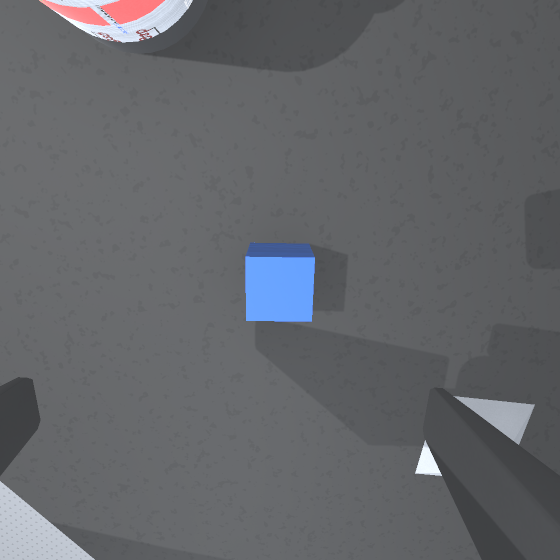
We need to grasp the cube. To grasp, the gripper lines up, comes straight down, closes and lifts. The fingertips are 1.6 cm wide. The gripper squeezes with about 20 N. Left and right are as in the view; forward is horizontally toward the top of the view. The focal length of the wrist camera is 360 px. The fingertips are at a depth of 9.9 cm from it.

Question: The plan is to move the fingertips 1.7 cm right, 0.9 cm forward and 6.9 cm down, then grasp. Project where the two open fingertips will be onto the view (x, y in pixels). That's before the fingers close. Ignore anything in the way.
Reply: (168, 286) and (405, 293)

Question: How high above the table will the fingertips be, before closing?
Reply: 2.3 cm

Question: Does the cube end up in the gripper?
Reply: Yes.

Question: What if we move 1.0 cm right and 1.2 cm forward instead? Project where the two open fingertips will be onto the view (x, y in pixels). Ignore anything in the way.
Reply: (64, 360) and (468, 371)

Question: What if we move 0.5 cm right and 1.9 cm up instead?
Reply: (3, 454) and (481, 464)
